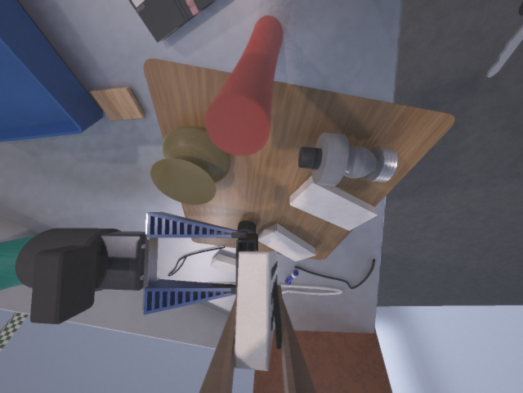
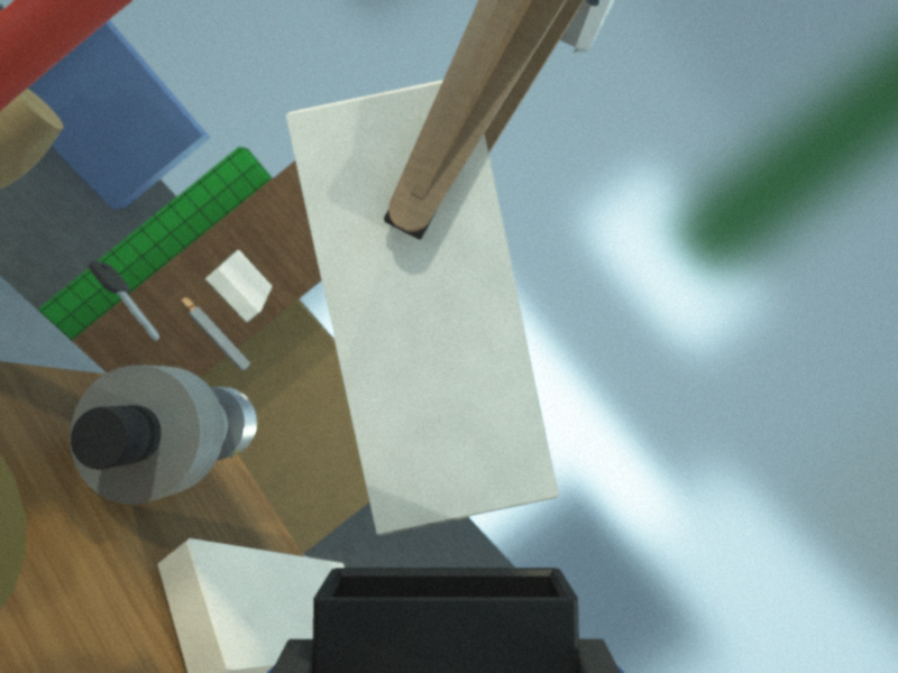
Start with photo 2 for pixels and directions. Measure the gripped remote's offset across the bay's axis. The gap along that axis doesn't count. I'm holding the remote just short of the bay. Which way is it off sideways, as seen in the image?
Right.

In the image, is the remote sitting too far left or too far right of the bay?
Right

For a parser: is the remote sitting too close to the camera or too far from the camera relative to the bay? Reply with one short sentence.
It is too far from the camera.

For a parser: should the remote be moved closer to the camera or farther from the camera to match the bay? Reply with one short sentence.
It should be moved closer to the camera.

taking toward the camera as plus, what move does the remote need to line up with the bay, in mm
+24.3 mm

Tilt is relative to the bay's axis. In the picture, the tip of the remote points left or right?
right

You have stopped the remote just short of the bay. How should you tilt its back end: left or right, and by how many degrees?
Right, 12°

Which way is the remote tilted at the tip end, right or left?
Right

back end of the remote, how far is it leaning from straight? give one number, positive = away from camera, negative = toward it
-7°
